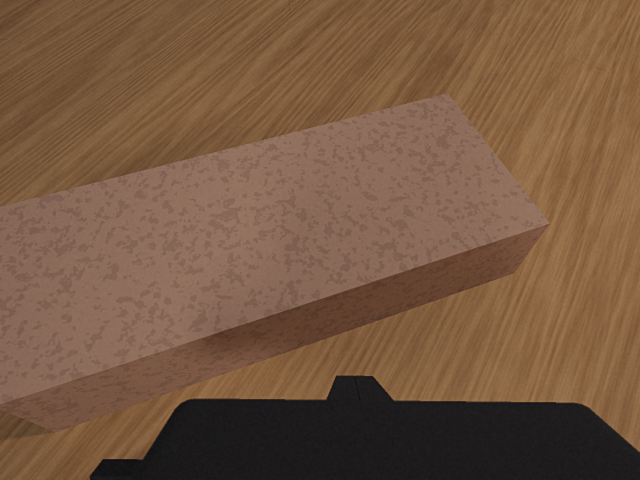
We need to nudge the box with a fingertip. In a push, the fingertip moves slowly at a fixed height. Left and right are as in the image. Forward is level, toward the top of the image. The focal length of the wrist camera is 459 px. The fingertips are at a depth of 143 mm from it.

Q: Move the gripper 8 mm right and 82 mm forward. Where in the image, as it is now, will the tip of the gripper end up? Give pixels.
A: (365, 183)

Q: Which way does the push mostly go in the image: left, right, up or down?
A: up

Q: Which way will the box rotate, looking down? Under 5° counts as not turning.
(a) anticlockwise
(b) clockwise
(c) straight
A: a
